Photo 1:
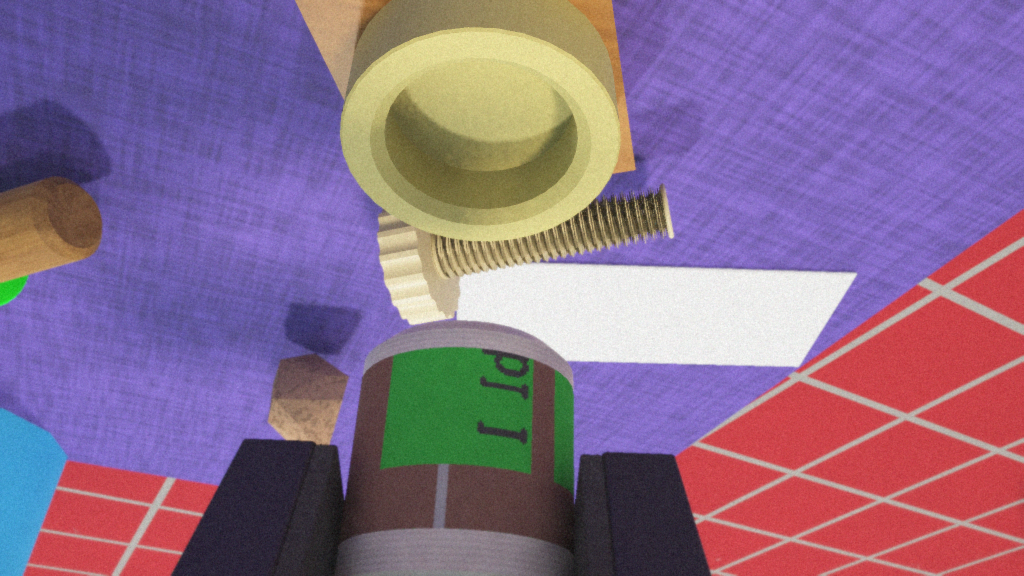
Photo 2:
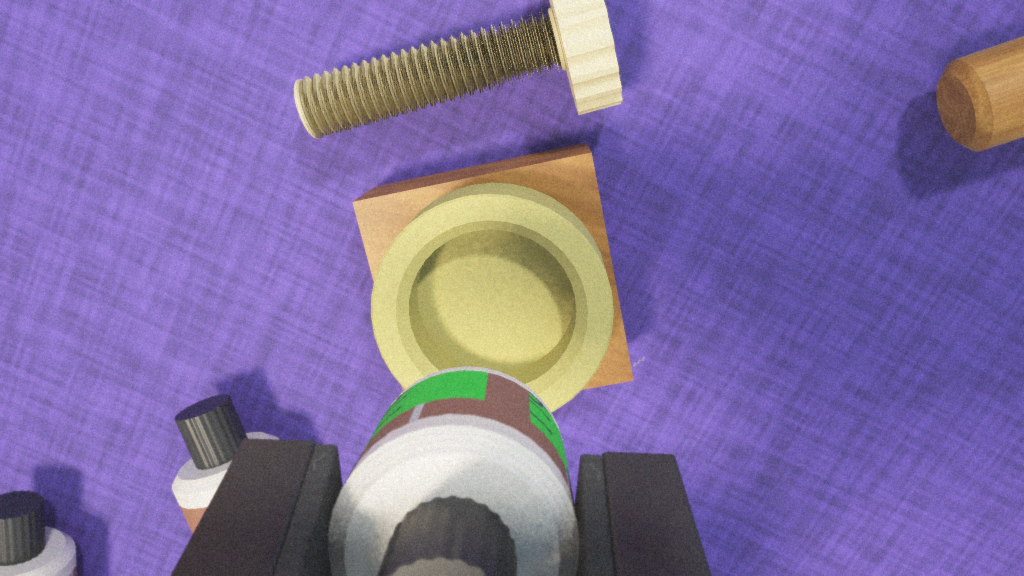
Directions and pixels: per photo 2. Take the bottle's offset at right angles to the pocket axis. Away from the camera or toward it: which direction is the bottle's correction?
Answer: Toward the camera.

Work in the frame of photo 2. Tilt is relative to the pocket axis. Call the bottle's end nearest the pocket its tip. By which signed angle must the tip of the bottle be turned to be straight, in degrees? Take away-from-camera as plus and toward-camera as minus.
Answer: -8°

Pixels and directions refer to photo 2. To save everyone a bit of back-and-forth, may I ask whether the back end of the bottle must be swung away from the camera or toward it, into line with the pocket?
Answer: Away

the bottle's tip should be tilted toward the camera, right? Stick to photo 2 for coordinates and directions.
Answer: yes

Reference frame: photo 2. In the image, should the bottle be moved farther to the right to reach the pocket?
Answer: No
